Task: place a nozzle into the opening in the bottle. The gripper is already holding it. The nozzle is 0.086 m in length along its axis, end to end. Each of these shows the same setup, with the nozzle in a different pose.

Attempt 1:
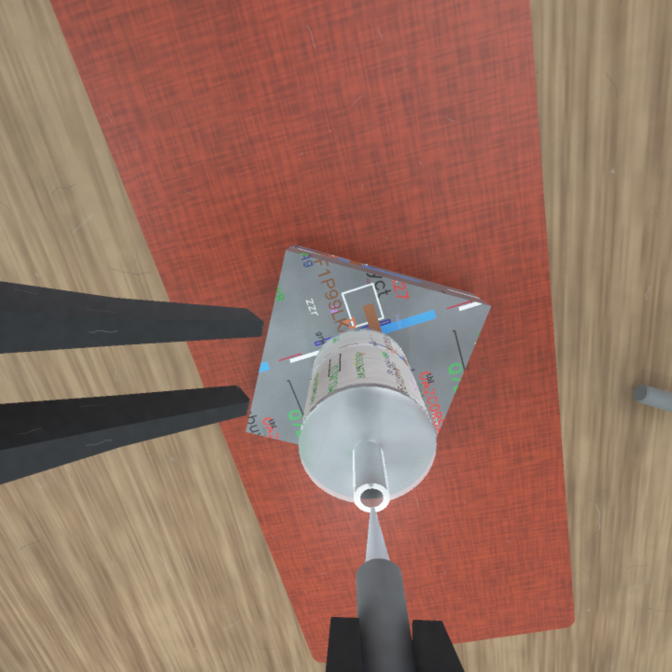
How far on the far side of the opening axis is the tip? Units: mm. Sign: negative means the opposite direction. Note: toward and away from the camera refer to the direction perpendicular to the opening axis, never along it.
-0.1
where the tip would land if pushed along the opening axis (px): [371, 497]
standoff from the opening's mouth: 5.1 mm

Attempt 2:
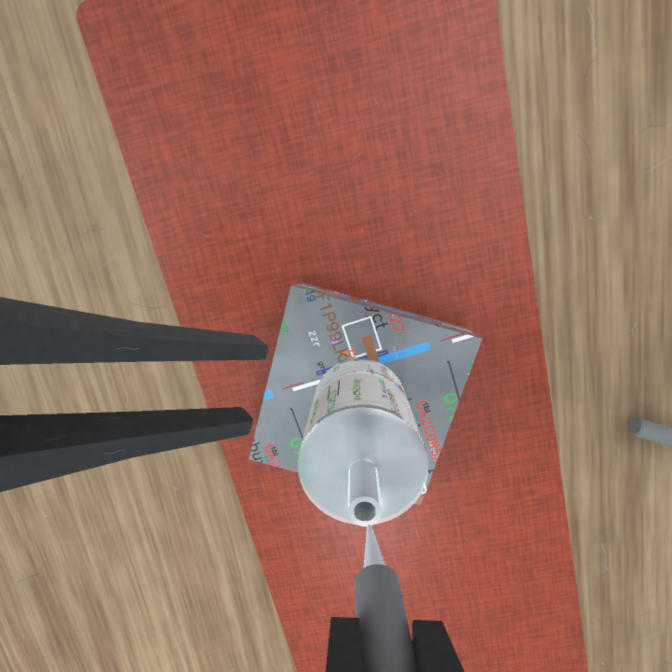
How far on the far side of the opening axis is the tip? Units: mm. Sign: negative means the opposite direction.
-2.1
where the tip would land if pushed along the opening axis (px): [368, 506]
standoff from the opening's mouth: 10.7 mm

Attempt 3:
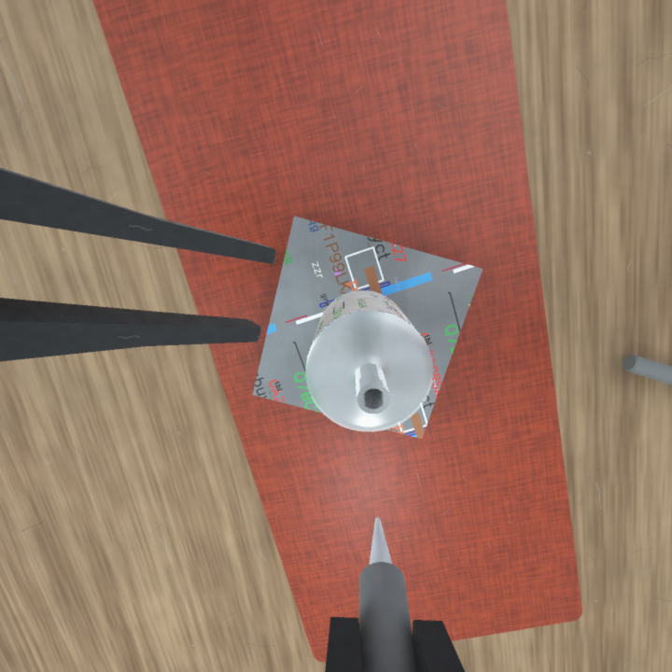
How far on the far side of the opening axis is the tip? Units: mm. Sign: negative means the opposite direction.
34.3
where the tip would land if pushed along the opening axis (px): [372, 477]
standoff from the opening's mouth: 24.4 mm
